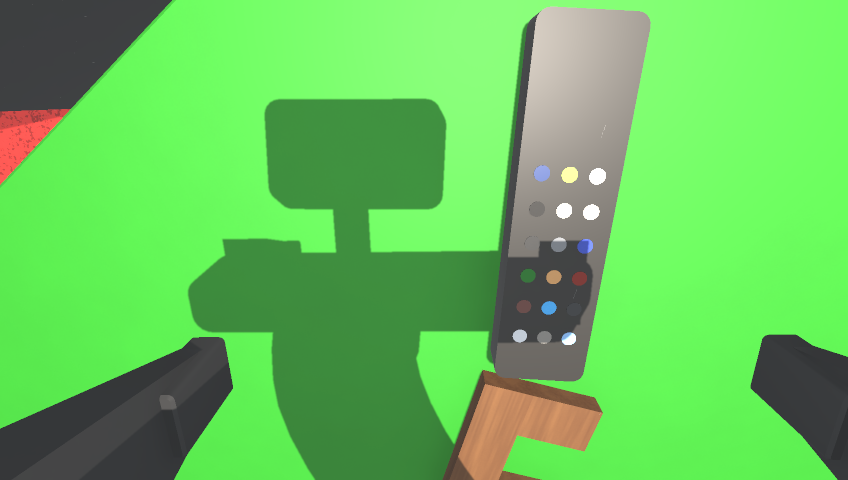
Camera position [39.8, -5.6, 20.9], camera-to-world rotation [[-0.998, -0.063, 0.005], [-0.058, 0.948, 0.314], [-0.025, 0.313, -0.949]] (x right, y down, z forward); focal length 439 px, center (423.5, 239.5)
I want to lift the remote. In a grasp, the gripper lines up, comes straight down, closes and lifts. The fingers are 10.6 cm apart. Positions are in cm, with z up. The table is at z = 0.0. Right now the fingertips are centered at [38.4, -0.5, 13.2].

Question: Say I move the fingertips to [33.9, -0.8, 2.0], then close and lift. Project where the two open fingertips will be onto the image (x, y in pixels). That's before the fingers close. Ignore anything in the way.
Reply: [441, 219] and [683, 216]

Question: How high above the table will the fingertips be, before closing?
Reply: 2.0 cm

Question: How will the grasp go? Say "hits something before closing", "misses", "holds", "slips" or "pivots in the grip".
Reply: misses

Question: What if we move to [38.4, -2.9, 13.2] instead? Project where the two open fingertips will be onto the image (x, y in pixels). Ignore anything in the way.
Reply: [219, 256] and [792, 250]

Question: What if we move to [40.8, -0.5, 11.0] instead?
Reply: [171, 307] and [594, 305]

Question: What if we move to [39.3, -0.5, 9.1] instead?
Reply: [259, 280] and [622, 277]

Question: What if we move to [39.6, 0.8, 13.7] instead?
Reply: [165, 431] and [694, 432]

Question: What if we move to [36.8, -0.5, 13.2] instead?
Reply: [305, 368] and [833, 366]
